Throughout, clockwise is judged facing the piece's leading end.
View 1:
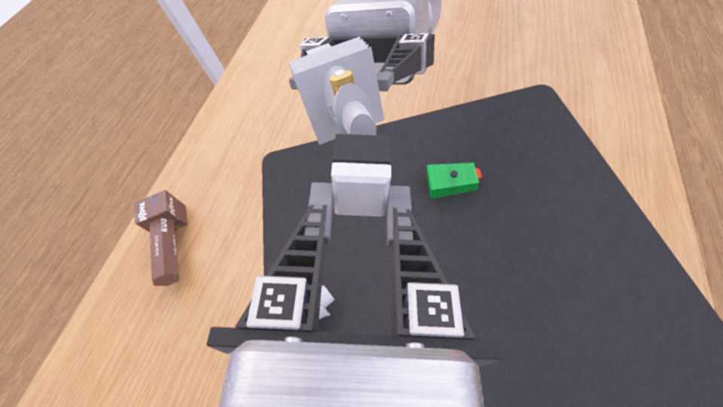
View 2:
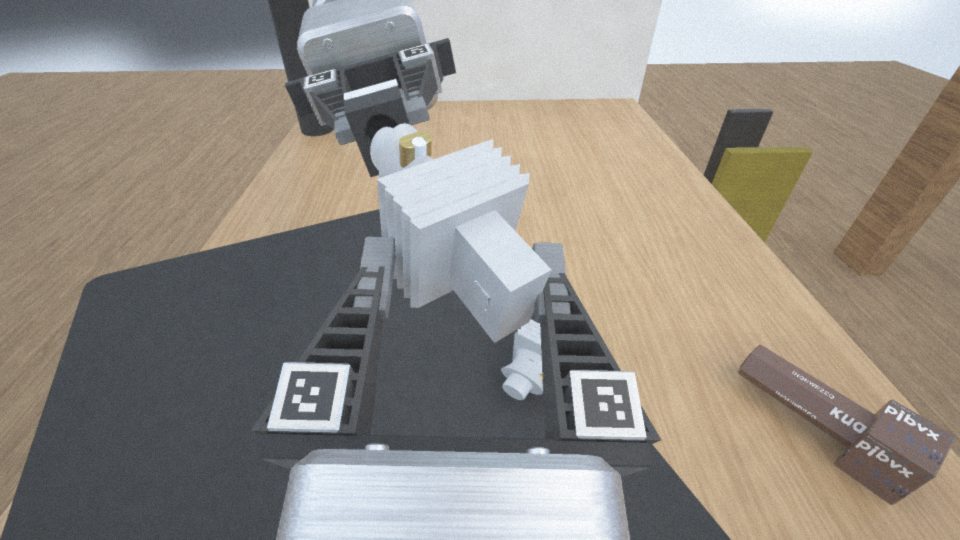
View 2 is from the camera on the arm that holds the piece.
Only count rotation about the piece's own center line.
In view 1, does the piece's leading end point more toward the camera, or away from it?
Toward
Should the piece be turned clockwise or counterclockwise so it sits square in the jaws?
Clockwise
